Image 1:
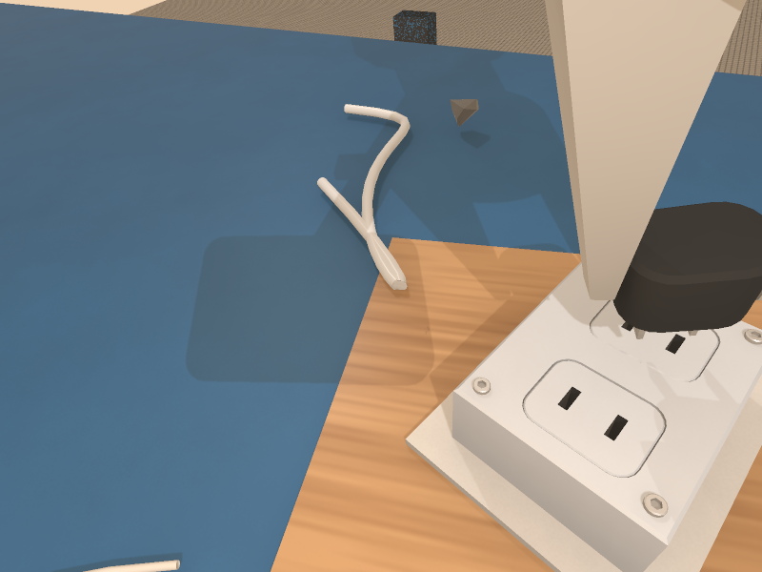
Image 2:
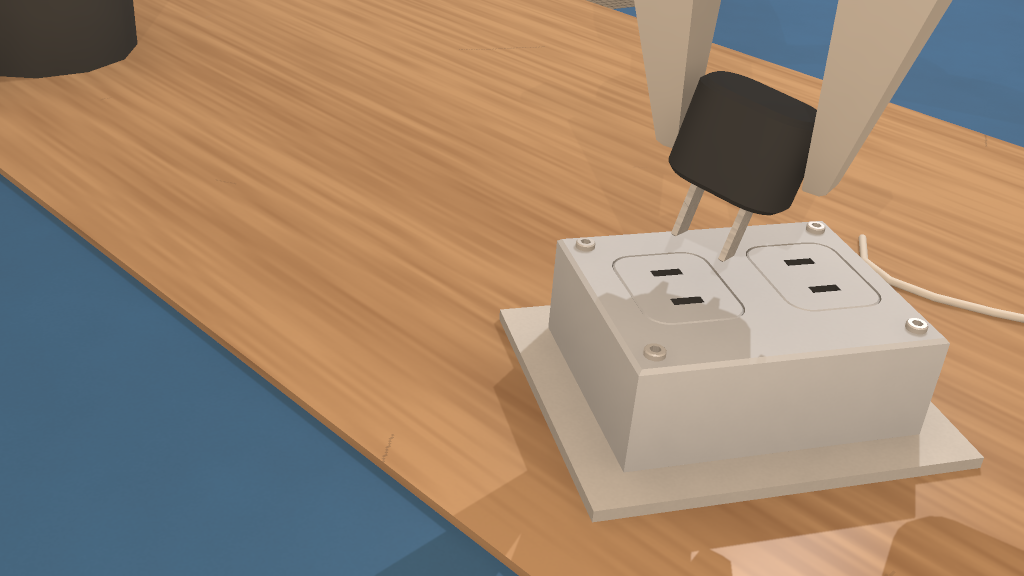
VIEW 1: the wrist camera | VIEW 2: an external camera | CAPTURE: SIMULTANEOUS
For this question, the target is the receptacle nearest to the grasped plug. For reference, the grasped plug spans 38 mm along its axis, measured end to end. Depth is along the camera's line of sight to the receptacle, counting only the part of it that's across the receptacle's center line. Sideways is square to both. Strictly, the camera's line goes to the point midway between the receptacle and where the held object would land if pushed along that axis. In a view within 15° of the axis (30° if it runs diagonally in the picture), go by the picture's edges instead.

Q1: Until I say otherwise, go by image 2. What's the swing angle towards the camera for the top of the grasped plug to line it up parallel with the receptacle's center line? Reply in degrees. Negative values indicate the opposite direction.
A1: 6
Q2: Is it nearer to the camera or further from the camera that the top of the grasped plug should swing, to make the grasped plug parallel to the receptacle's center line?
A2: nearer
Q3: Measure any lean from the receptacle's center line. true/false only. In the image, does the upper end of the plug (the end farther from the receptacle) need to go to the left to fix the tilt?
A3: true
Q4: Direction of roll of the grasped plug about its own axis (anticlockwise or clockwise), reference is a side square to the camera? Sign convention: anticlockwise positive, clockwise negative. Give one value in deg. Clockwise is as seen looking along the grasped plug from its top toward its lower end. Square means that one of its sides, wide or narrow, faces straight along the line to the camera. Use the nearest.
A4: -17
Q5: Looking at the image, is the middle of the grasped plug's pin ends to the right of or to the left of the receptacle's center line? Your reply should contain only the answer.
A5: right
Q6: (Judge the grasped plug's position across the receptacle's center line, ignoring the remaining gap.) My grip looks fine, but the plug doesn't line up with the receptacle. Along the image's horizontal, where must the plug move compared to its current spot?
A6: To the left of it.
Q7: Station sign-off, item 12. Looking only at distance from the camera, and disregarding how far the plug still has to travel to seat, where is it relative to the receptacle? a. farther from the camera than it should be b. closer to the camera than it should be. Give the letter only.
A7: a
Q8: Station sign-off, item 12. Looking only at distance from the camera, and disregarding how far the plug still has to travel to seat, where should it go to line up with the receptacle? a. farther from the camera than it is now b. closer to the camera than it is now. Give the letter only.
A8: b
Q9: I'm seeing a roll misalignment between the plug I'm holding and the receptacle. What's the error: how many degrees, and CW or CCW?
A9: 40° CCW
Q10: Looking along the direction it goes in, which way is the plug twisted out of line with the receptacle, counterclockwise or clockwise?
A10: It's twisted 40° counterclockwise out of line.
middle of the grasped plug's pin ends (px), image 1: (662, 327)
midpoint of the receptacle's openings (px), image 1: (652, 332)
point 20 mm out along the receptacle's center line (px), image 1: (675, 283)
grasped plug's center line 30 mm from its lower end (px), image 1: (689, 260)
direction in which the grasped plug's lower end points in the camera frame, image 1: [0.25, 0.57, 0.78]
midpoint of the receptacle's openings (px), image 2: (676, 286)
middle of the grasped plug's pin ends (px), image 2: (701, 245)
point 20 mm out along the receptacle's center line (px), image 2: (689, 210)
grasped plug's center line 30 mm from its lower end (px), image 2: (752, 128)
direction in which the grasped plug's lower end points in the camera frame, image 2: [-0.29, 0.85, 0.45]
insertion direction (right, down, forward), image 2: [-0.07, 0.85, 0.52]
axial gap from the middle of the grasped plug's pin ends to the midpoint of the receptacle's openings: 9.1 mm
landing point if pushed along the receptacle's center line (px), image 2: (695, 279)
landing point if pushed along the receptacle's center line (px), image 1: (652, 348)
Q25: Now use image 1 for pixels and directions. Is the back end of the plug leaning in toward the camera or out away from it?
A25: toward
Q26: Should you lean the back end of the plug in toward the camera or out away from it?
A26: away
